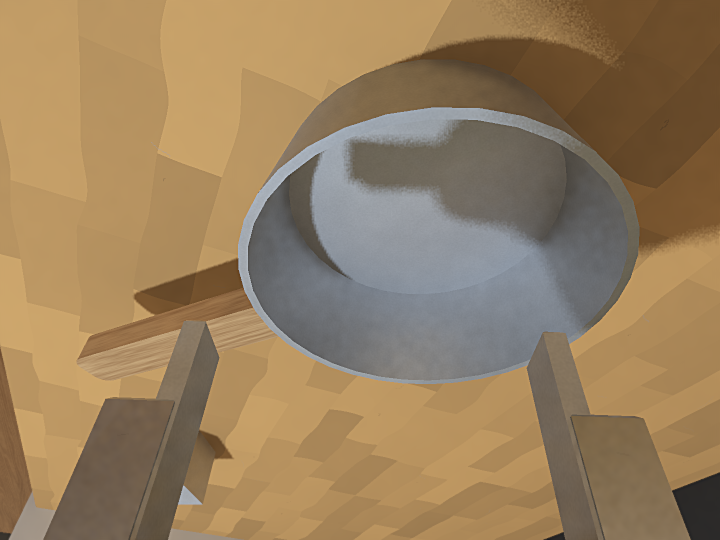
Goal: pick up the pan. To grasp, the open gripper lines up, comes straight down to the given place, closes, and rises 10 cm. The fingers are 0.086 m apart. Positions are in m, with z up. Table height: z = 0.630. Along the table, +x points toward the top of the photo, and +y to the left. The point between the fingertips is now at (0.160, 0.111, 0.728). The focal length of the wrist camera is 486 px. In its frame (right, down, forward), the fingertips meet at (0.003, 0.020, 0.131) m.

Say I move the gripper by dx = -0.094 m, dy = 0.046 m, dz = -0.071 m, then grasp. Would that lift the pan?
No.
